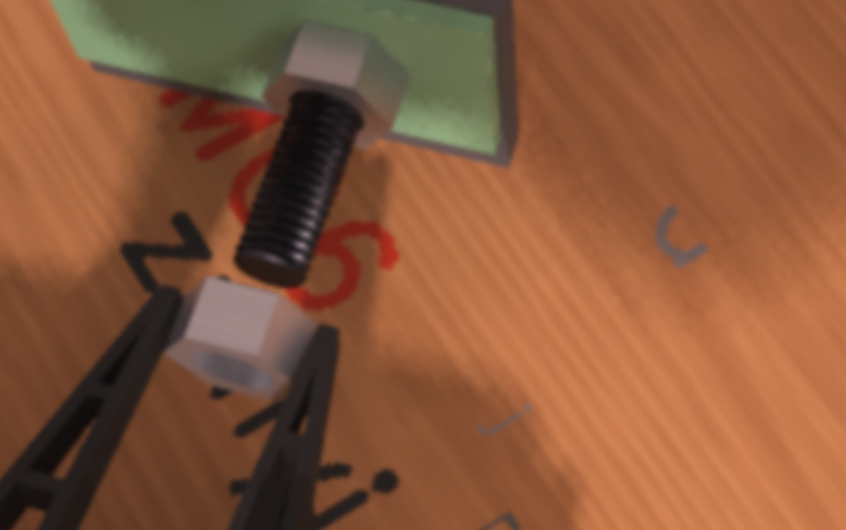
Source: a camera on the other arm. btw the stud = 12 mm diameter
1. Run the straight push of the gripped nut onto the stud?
Yes. It's lined up and straight, so push it straight on.
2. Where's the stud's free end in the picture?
[267, 272]
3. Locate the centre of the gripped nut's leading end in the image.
[255, 310]
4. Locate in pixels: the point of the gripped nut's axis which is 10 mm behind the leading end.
[233, 369]
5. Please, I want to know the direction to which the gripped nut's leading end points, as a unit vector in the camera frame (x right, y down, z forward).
[0.26, -0.89, 0.37]
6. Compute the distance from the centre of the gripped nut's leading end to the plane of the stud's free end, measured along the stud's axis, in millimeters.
6.4 mm
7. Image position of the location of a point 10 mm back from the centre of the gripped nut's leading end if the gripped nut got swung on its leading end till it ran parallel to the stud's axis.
[233, 369]
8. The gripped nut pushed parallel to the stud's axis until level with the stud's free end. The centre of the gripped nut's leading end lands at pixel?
[268, 272]
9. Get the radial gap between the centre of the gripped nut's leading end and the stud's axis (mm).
0.2 mm
